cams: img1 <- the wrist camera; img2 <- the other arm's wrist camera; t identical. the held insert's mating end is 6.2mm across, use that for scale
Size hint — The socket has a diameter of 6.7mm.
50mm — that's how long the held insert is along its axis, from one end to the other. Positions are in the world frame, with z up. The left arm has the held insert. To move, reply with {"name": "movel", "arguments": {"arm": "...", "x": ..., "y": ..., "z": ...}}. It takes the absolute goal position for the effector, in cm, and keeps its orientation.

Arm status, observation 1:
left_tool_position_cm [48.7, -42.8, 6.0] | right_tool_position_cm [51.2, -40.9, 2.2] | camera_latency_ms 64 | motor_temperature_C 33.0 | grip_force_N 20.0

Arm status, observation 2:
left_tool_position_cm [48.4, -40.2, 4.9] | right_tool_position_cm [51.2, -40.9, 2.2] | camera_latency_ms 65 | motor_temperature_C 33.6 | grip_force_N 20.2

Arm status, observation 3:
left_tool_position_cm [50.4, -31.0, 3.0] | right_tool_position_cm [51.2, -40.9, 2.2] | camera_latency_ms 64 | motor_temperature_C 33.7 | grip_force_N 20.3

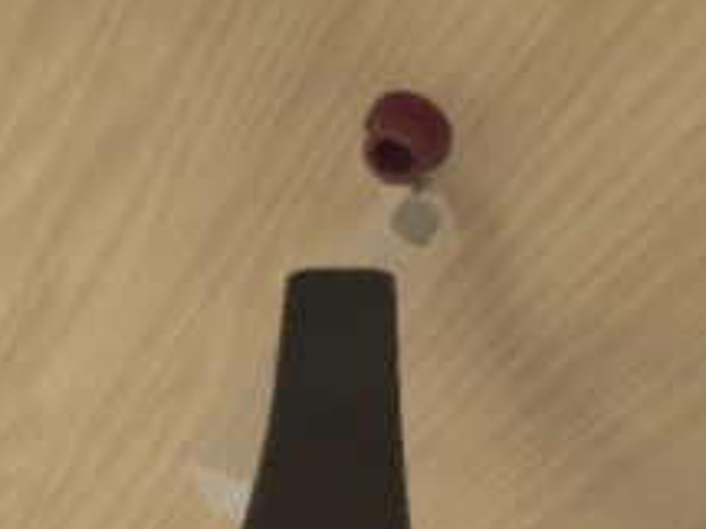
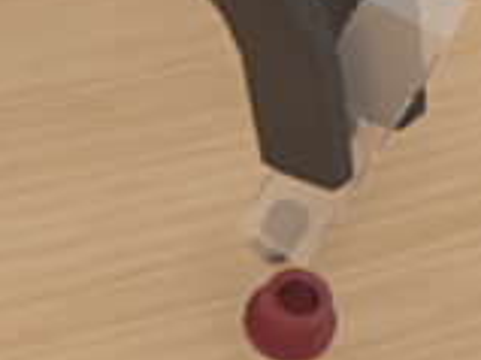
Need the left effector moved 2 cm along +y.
{"name": "movel", "arguments": {"arm": "left", "x": 50.4, "y": -29.0, "z": 3.0}}
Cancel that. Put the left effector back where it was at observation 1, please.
{"name": "movel", "arguments": {"arm": "left", "x": 48.7, "y": -42.8, "z": 6.0}}
